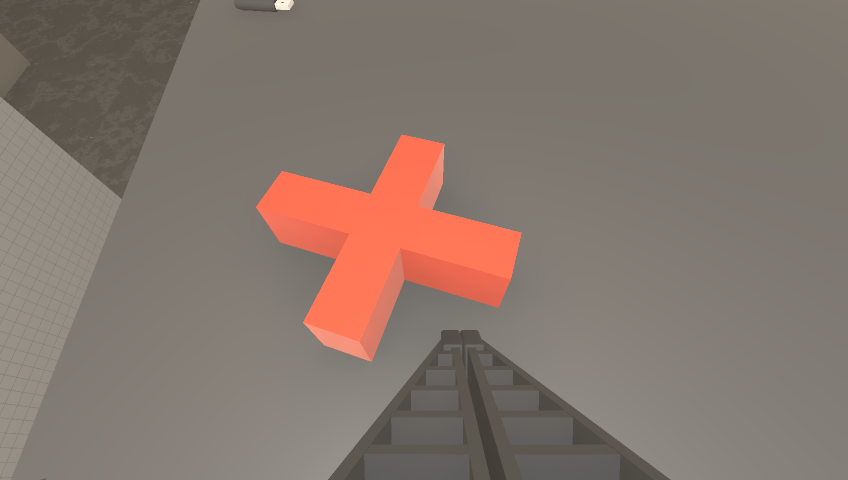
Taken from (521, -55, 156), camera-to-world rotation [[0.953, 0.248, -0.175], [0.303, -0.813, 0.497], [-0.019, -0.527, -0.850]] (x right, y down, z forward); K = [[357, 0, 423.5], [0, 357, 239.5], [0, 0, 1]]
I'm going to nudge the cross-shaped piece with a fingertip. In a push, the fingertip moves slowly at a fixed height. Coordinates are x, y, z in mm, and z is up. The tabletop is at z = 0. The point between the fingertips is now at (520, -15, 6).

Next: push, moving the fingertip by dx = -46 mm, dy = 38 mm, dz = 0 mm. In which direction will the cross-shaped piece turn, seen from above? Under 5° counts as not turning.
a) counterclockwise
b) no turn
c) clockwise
b

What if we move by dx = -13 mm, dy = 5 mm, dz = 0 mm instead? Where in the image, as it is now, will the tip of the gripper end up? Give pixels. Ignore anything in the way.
(432, 330)

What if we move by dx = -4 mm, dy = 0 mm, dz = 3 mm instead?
(450, 347)

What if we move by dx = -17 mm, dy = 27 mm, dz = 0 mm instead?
(439, 284)
